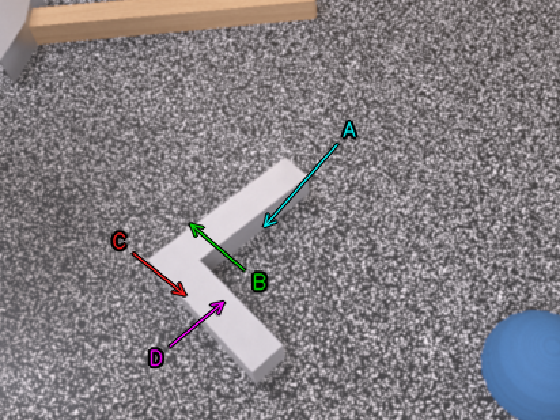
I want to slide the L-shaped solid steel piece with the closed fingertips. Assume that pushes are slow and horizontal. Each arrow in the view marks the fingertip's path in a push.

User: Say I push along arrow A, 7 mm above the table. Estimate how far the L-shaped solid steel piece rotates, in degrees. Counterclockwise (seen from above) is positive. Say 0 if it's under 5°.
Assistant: 0
